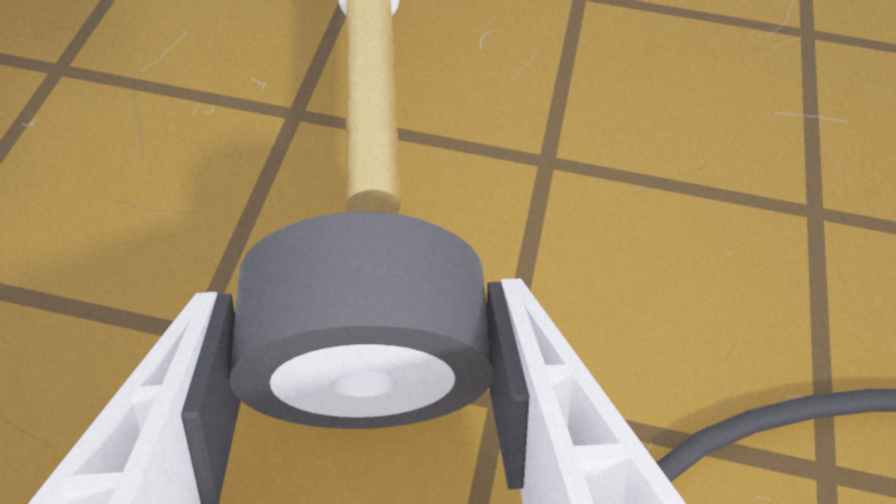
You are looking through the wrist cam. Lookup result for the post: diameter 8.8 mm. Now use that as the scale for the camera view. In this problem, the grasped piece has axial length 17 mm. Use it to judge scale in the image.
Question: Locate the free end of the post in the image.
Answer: x=373, y=206
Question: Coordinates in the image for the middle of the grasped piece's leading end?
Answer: x=362, y=277
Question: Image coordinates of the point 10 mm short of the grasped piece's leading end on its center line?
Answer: x=363, y=336
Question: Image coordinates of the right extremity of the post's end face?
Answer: x=400, y=206
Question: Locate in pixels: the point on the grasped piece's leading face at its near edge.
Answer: x=360, y=208
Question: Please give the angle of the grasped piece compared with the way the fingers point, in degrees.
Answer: 28
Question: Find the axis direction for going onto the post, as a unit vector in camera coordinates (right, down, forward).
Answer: [-0.07, -0.83, 0.55]
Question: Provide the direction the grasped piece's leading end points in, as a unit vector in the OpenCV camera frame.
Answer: [-0.06, -0.85, 0.53]
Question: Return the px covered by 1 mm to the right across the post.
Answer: 6.2
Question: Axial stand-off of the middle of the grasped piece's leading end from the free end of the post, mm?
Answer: 13 mm
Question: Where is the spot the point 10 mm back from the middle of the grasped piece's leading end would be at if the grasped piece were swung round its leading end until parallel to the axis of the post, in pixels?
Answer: x=363, y=335
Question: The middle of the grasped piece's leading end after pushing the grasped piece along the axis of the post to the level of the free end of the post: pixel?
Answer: x=362, y=206
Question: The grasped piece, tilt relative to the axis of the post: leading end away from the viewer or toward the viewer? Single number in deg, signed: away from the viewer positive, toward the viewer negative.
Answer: -2
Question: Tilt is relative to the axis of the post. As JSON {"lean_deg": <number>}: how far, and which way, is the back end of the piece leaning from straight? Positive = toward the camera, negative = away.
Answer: {"lean_deg": -2}
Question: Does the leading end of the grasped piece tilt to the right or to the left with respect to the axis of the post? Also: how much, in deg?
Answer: 0°
